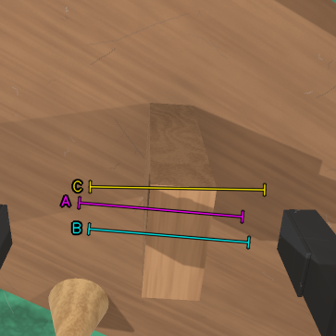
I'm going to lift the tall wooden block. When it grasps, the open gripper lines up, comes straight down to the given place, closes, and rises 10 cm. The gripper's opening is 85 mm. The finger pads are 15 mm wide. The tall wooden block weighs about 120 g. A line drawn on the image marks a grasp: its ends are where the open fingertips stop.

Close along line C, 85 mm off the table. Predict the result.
It's held firmly, and lifts cleanly.
